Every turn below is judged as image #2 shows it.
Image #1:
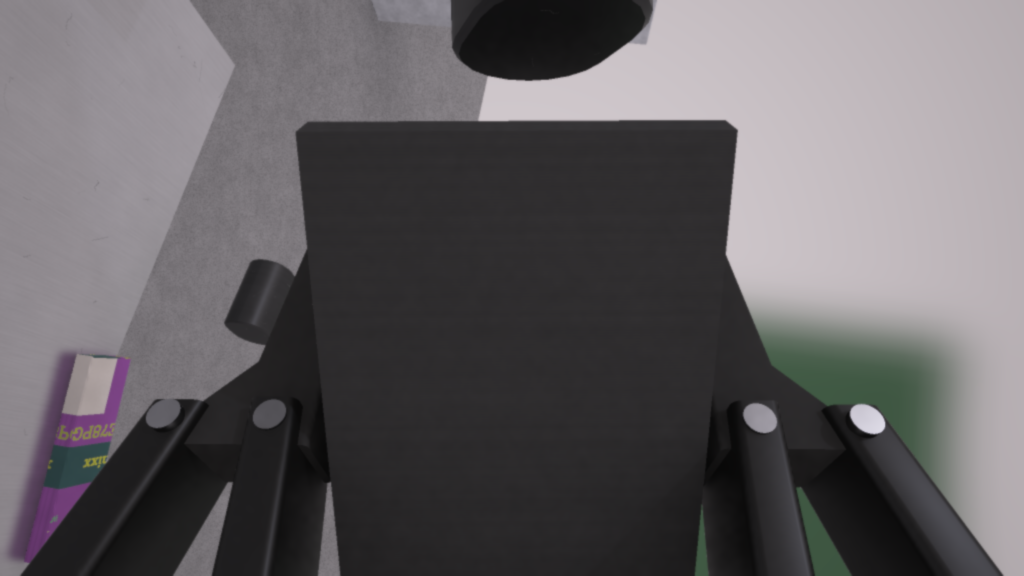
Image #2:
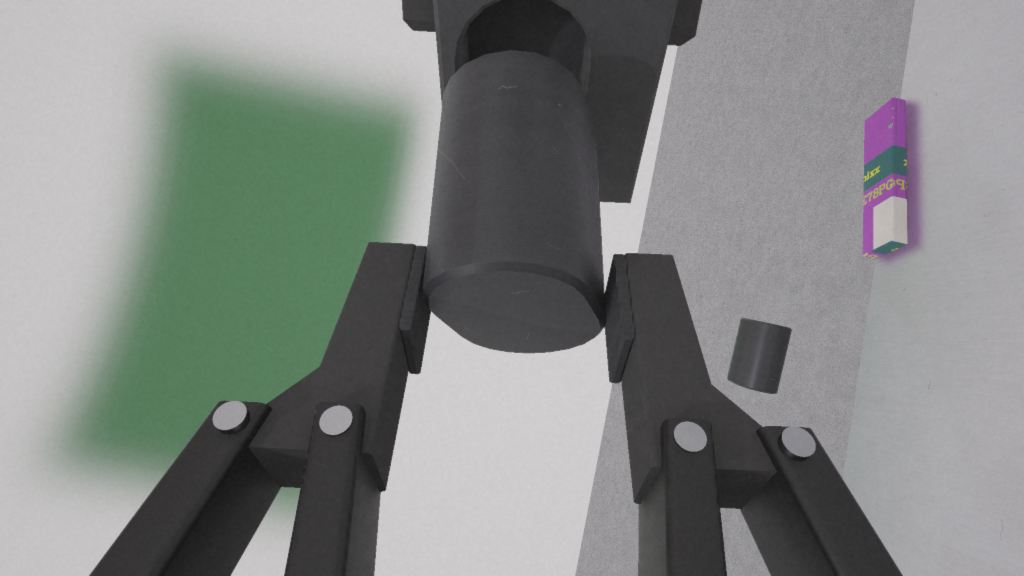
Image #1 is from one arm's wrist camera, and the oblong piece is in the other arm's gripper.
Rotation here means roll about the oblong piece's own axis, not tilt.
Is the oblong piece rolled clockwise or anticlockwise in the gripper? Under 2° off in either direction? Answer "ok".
Anticlockwise
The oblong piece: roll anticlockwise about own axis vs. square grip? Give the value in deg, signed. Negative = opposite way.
+21
